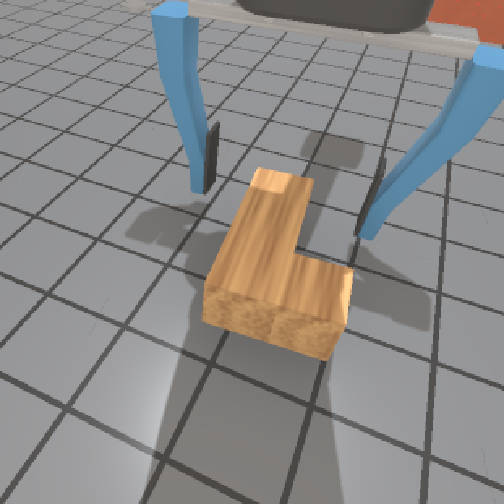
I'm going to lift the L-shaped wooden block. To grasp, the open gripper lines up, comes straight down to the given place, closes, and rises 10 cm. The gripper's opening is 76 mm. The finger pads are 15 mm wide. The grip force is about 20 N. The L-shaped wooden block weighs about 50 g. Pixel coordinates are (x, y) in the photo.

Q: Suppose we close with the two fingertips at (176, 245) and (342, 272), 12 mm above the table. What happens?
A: It's held firmly, and lifts cleanly.
